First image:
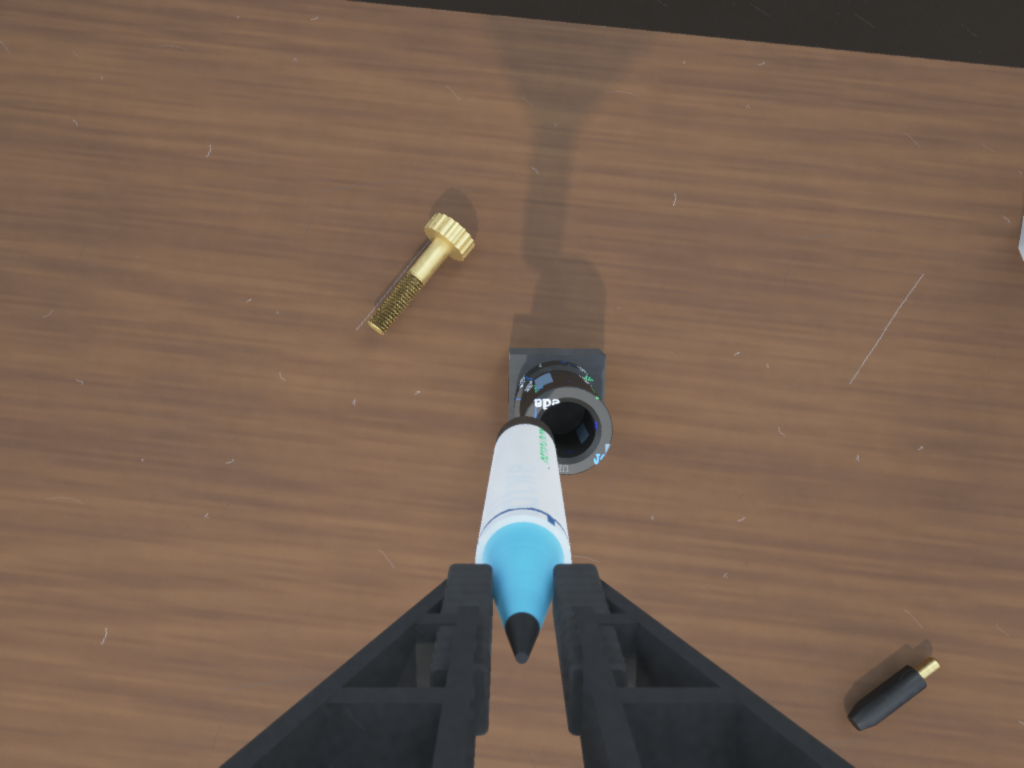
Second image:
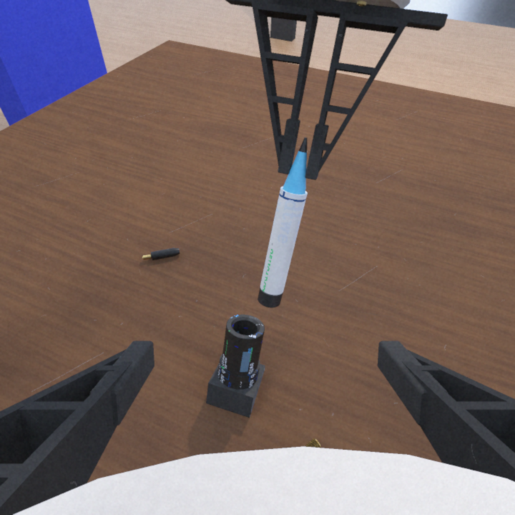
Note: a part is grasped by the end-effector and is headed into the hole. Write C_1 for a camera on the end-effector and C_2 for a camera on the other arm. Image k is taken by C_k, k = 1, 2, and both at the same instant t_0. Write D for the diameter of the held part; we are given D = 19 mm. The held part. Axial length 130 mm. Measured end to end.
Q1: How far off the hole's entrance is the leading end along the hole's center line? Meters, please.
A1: 0.0328 m

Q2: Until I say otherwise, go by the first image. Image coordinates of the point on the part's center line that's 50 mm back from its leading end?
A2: (524, 491)

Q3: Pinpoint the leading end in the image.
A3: (525, 443)

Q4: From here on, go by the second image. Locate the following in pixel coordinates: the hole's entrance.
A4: (245, 325)

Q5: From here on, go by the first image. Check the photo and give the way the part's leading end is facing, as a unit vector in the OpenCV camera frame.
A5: [0.03, -0.18, 0.98]

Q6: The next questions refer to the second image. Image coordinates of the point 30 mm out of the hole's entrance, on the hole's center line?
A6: (250, 297)

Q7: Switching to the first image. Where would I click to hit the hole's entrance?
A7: (567, 431)

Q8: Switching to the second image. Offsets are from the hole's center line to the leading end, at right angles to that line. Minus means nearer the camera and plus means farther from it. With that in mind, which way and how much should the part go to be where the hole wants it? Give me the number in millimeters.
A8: +6.0 mm

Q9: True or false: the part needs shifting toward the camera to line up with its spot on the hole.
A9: False

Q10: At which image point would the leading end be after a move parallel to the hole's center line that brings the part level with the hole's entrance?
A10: (262, 333)

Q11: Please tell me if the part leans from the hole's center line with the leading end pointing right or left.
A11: left

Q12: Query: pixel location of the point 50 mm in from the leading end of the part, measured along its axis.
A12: (281, 247)

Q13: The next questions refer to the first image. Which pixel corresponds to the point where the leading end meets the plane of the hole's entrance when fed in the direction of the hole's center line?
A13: (522, 422)

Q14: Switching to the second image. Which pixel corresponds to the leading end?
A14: (268, 301)

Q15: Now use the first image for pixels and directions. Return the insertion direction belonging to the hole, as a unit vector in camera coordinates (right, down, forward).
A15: [0.00, -0.18, 0.98]
